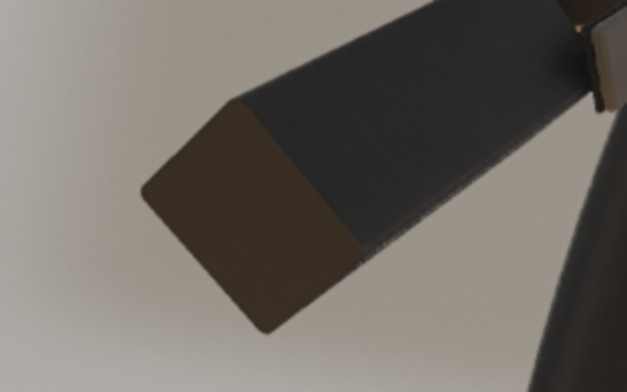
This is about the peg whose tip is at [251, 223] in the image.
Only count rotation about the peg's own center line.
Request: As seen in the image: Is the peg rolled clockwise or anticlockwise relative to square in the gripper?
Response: Anticlockwise
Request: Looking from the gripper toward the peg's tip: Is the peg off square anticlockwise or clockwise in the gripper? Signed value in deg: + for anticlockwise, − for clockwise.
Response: -31
